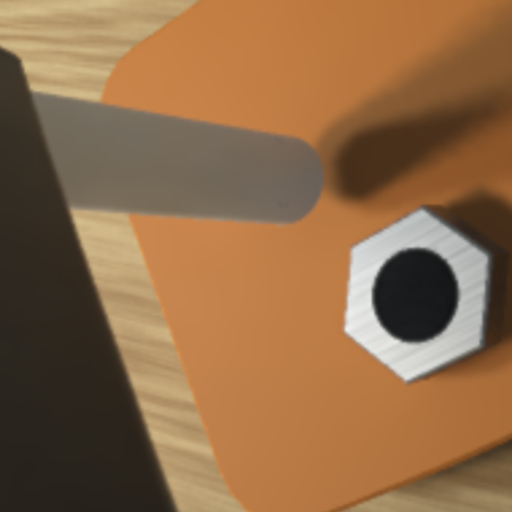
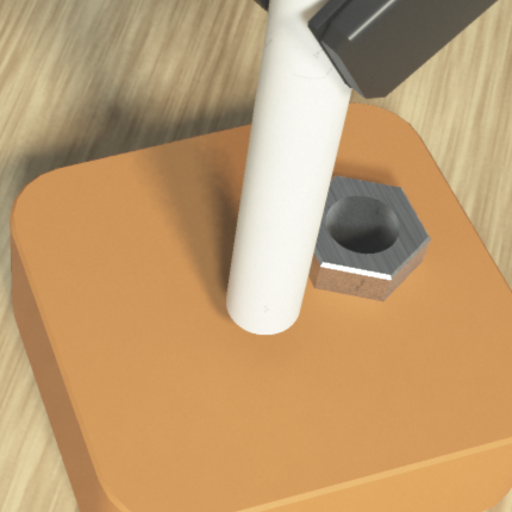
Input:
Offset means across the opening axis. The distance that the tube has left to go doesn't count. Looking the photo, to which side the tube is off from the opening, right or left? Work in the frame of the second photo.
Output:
Left
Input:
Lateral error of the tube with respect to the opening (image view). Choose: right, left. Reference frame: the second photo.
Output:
Left
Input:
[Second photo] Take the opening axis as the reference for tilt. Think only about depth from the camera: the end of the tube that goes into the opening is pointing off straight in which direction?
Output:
Away from the camera
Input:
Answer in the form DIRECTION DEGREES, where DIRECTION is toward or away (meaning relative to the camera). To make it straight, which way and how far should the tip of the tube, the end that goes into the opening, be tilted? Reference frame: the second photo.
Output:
toward 3.0
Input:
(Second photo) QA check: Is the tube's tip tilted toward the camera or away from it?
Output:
The tip is tilted 3.0° away from the camera.
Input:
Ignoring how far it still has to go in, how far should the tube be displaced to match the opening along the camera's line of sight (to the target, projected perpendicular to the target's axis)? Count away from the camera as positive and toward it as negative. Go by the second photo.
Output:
+19 mm
